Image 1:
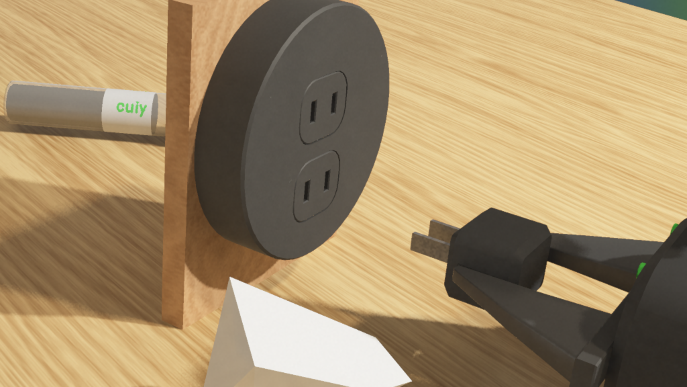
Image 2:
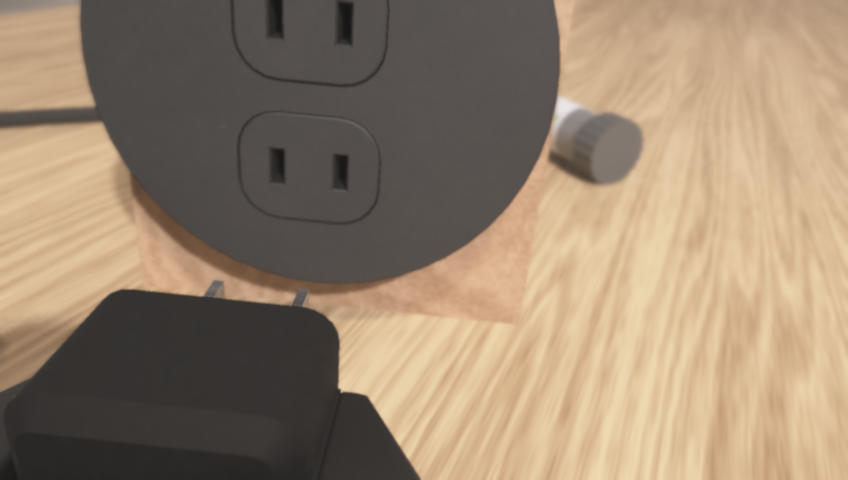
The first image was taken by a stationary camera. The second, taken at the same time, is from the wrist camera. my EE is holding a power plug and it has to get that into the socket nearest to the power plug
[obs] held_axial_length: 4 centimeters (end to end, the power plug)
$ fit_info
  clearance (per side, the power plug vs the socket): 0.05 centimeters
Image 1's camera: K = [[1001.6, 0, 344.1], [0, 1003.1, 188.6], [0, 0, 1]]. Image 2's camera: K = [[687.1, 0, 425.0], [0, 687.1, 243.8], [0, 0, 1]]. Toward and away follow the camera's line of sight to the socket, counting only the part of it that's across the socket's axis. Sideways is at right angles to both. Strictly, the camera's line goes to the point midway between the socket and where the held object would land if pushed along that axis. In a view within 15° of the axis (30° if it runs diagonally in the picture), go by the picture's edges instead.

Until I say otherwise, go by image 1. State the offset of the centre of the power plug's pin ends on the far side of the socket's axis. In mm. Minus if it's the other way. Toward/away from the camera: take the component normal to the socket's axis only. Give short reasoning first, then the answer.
Image 1: leading end at (420, 234), socket at (317, 186)
Image 2: leading end at (262, 301), socket at (308, 170)
Let g be the gap along the axis, d the offset away from image 1's camera, and s the offset downward in image 1
s ≈ 4.0 mm
In image 1 it looks 37.7 mm out along the axis: 0.88 g + 0.48 d = 37.7
In image 2 it looks 4.1 mm across the axis (right is positive): 1.0 d + 0.01 s = 4.1
Solving: g = 40.6 mm, d = 4.1 mm
=> 4.1
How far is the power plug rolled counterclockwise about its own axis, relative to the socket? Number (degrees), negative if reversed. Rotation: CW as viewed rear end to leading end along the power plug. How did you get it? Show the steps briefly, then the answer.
Across its leading end, its midline runs from (419, 242) to (421, 225)
Matched to the socket, that would run from (419, 242) to (421, 225)
So it's rolled about 0°
=> 0
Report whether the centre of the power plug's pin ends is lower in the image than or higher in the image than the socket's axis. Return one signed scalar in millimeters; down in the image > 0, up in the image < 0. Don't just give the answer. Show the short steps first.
Leading end at (420, 234), socket at (317, 186)
Gap along the axis ≈ 40.8 mm
Pushed straight in, it lands at (318, 198)
Its miss has a component of 11.4 px down in the image
Scale that way ≈ 2.87 px/mm
Offset = 11.4 / 2.87 = 4.0 mm
=> 4.0
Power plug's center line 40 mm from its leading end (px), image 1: (532, 272)
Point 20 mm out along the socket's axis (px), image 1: (366, 202)
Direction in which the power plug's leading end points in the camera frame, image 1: [-0.84, -0.28, 0.46]
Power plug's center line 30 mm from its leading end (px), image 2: (189, 442)
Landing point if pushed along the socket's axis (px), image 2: (317, 195)
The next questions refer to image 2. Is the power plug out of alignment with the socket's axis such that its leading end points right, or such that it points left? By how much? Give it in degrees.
0 deg
